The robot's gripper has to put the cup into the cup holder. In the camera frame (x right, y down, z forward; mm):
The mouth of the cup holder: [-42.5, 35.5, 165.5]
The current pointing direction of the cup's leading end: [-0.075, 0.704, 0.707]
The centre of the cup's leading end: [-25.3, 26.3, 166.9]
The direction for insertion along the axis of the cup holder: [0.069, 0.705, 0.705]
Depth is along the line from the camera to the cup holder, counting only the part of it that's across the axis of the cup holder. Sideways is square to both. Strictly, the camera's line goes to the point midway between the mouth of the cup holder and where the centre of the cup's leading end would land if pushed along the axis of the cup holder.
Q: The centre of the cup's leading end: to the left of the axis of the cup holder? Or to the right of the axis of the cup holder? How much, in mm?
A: 19.0 mm right

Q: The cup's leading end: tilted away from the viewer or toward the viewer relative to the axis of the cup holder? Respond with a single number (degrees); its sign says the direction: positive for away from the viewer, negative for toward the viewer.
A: 4

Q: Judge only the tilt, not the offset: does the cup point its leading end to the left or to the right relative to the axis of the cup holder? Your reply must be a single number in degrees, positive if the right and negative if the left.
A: -7
